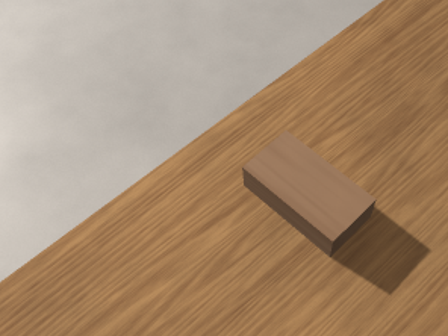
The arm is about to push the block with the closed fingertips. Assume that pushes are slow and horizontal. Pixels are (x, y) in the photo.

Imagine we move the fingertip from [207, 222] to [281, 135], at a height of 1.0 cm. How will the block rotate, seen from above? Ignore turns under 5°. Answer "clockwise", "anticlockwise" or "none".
clockwise
